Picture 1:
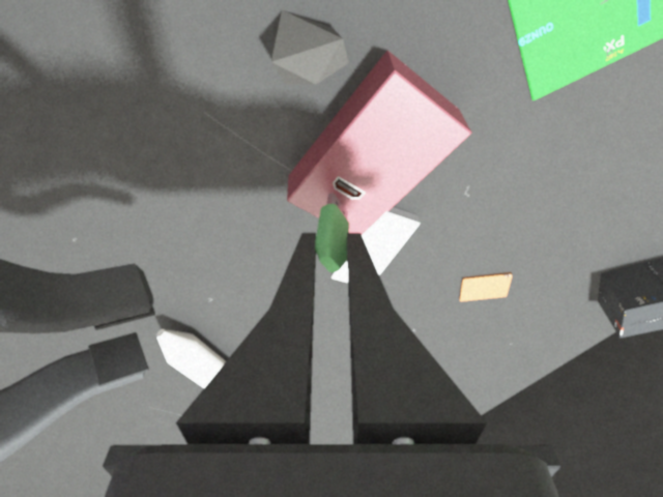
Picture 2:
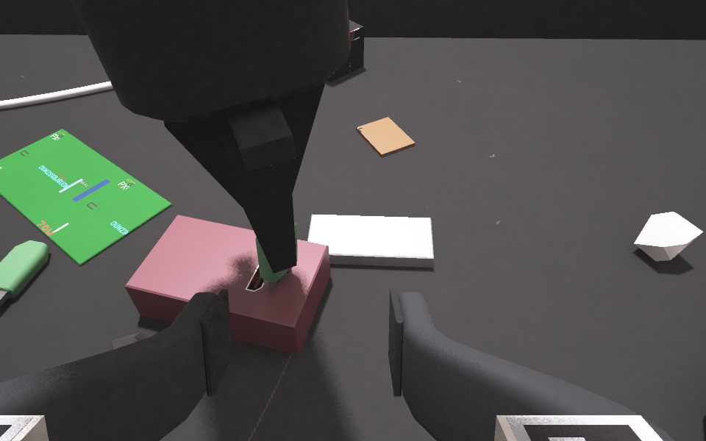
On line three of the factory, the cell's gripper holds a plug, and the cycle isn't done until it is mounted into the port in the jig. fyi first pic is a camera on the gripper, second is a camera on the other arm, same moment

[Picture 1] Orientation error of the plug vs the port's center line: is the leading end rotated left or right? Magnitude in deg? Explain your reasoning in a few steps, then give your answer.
Leading end at (336, 203)
30 mm back along its center line: (331, 249)
If it were straight, that would be at (339, 247)
The difference has a component of 8.3 px left
At about 2.33 px/mm, that's 8.3 / 2.33 = 3.6 mm
Its rear end leans asin(3.6 / 30) = 7° that way, so its leading end points right
Answer: 7 deg right
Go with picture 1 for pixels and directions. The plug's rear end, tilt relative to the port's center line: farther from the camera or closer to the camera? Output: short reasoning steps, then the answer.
If it were straight, the plug would be seen about 39° from end-on
It's seen about 42° from end-on
Its rear end leans 42 - 39 = 3° farther from the camera, so its leading end points closer to the camera
Answer: farther
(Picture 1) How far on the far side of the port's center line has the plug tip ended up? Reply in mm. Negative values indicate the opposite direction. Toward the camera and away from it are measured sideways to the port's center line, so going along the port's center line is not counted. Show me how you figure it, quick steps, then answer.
Picture 1: leading end at (336, 203), port at (347, 189)
Picture 2: leading end at (279, 279), port at (259, 276)
Let g be the gap along the axis, d the offset away from picture 1's camera, and s the offset to the right in picture 1
s ≈ -5.7 mm
In picture 1 it looks 6.1 mm out along the axis: 0.6 g + 0.8 d + 0.02 s = 6.1
In picture 2 it looks 7.8 mm across the axis (right is positive): 0.99 d - 0.14 s = 7.8
Solving: g = 0.9 mm, d = 7.1 mm
Answer: 7.1
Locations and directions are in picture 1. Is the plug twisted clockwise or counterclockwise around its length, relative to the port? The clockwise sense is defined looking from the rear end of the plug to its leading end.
clockwise
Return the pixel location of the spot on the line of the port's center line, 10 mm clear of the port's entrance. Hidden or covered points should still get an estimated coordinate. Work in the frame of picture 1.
(349, 202)
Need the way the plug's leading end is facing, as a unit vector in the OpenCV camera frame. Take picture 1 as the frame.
[0.09, -0.74, 0.67]
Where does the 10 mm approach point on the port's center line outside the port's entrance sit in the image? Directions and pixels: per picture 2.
(256, 261)
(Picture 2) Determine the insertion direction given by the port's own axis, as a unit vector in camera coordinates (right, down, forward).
[0.01, 0.70, 0.71]
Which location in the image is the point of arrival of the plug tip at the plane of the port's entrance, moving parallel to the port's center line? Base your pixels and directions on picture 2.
(280, 280)
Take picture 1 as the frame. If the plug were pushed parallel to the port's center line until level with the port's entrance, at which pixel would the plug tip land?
(336, 202)
